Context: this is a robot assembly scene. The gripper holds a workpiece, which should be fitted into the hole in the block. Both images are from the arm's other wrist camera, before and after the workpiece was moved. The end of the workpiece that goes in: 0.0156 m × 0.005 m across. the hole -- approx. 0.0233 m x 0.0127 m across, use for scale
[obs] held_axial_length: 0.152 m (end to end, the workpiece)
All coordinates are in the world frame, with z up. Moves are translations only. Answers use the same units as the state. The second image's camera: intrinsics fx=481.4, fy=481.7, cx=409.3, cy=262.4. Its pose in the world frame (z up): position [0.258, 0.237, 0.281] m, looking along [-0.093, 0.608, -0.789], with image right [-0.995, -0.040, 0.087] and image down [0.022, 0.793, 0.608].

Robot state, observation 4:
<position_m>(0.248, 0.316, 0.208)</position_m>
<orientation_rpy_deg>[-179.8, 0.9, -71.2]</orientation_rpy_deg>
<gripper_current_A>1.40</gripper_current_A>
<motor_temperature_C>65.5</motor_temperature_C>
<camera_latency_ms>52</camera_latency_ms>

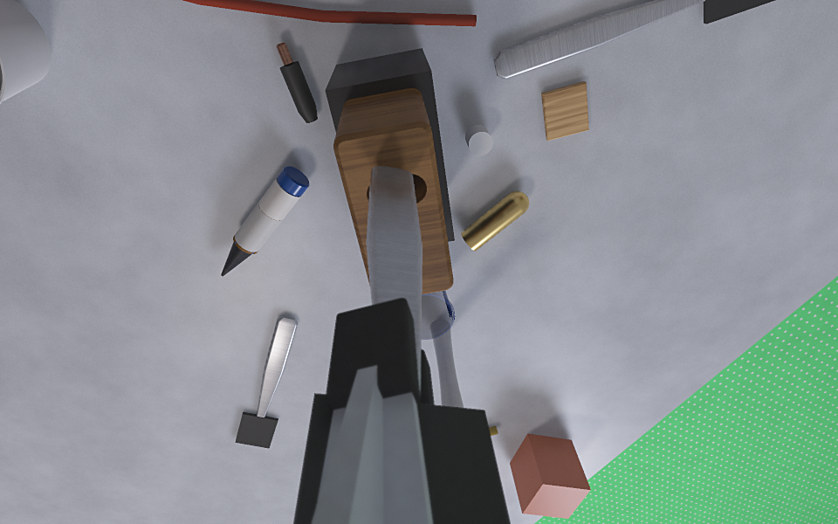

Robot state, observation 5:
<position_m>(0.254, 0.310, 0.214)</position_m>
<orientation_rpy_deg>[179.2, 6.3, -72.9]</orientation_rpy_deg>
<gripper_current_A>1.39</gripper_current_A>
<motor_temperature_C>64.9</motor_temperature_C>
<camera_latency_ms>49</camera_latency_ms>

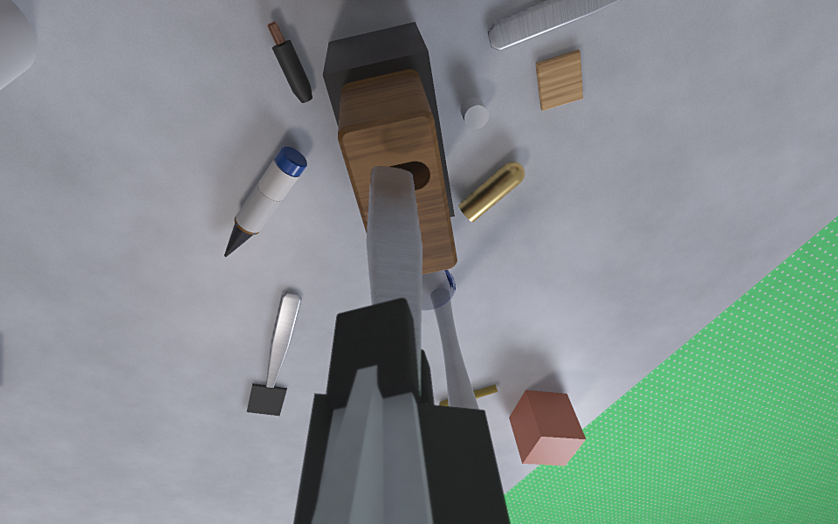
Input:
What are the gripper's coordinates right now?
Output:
(0.254, 0.310, 0.214)

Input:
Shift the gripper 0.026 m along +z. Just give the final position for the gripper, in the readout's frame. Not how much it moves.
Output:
(0.254, 0.310, 0.240)
